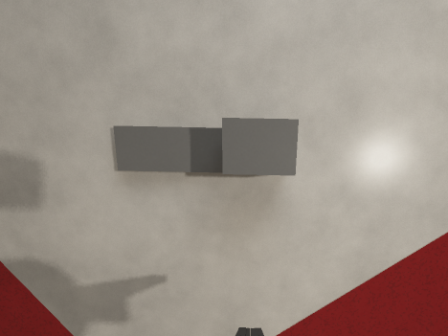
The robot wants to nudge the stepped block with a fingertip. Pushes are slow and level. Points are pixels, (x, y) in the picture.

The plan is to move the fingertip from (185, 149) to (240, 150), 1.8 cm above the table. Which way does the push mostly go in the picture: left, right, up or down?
right

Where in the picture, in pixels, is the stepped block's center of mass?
(234, 150)

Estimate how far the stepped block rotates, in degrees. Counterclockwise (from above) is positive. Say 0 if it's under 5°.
0
